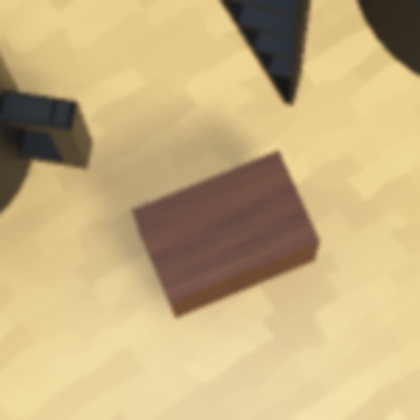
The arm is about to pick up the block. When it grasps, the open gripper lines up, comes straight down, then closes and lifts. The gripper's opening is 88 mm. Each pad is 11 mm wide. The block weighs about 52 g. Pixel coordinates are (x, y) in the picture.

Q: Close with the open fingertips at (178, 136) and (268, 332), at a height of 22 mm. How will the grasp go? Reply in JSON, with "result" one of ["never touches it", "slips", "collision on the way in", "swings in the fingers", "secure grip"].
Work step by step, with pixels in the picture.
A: Way in: clear.
The fingers overlap it by 12 mm from their tips.
Width at the pads: 39 mm
Once gripped, the pads press on it head-on.
Weight: about 52 g
Center of mass: (226, 236), 1 mm horizontally from the middle of where it's gripped
The pads can hold that.
Answer: {"result": "secure grip"}
